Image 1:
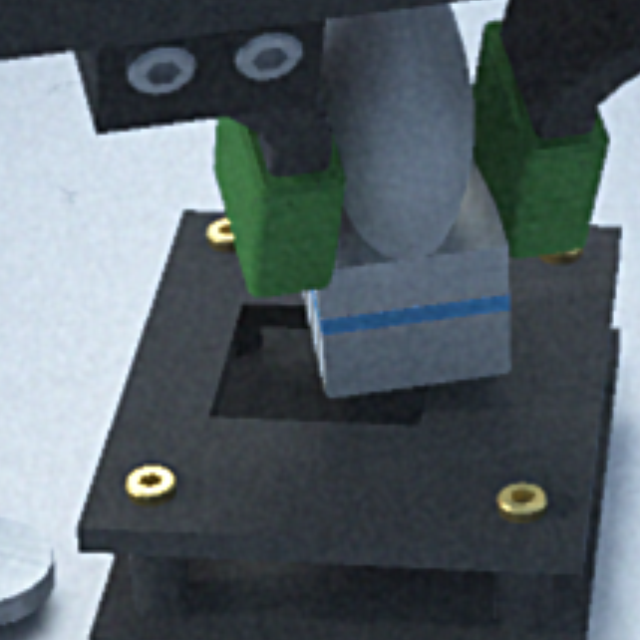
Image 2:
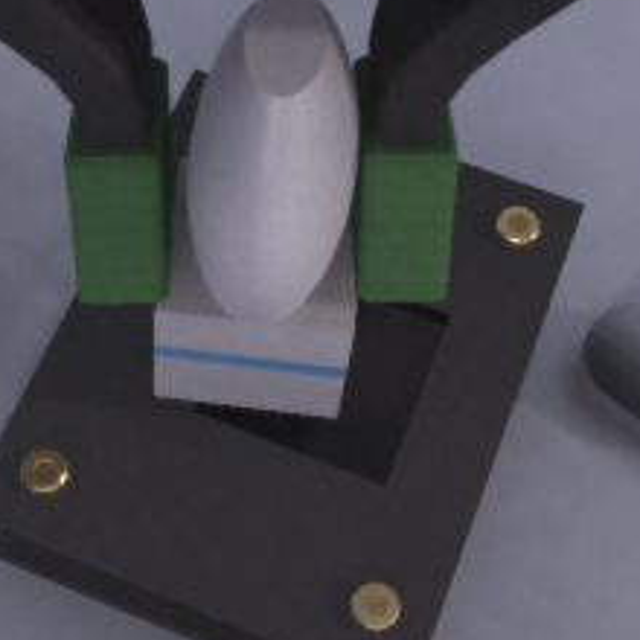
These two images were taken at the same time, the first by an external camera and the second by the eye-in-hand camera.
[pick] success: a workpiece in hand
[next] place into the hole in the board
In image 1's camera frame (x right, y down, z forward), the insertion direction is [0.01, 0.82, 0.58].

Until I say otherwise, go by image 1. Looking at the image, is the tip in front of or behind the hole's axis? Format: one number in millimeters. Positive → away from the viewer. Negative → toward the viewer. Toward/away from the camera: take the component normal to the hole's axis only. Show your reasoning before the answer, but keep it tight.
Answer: Image 1: tip at [403, 329], hole at [328, 362]
Image 2: tip at [254, 334], hole at [325, 362]
Let g be the gap along the axis, d the offset away from image 1's camera, and s the offset to the right in image 1
s ≈ 6.9 mm
In image 1 it looks 2.6 mm out along the axis: 0.83 g + 0.55 d - 0.01 s = 2.6
In image 2 it looks 1.6 mm out along the axis: 0.42 g - 0.9 d + 0.08 s = 1.6
Solving: g = 3.0 mm, d = 0.3 mm
So: 0.3

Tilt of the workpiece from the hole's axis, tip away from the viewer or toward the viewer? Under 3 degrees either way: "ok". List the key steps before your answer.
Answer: Tip at [403, 329]
30 mm back along its center line: [390, 57]
If it were straight, that would be at [392, 34]
The difference has a component of 20.8 px toward the viewer
At about 5.58 px/mm, that's 20.8 / 5.58 = 3.7 mm
Its top leans asin(3.7 / 30) = 7° that way, so its tip points away from the viewer
So: Away

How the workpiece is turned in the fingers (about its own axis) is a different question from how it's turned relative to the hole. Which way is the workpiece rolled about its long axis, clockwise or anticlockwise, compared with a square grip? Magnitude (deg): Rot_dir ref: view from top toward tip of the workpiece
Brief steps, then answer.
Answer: Across its tip, its midline runs from [317, 341] to [489, 318]
Square in the fingers, that would run from [319, 347] to [486, 312]
So it's rolled about 6° clockwise
So: Clockwise, 6 degrees

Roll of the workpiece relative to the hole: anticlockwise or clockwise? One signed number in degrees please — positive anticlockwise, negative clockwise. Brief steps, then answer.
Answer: Across its tip, its midline runs from [317, 341] to [489, 318]
Matched to the hole, that would run from [317, 325] to [490, 333]
So it's rolled about 16° anticlockwise
So: 16

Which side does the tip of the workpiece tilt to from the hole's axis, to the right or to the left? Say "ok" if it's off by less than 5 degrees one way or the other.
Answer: ok

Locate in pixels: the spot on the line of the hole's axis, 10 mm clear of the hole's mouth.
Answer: [323, 269]

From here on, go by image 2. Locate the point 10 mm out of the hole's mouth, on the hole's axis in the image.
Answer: [332, 315]

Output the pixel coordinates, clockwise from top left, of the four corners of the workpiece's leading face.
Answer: [182, 256], [344, 276], [331, 417], [159, 396]

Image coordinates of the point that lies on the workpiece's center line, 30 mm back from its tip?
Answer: [276, 127]

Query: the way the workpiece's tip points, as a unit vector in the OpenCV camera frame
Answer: [-0.05, 0.59, 0.80]

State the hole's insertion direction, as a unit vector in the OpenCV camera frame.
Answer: [-0.01, 0.49, 0.87]

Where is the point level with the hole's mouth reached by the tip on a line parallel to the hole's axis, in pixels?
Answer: [254, 348]

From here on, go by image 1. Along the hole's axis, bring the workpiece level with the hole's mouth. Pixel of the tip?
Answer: [404, 358]

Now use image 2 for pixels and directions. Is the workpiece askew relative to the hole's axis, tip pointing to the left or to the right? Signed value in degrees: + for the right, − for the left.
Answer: -2

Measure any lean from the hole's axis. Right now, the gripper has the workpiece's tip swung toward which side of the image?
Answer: Left
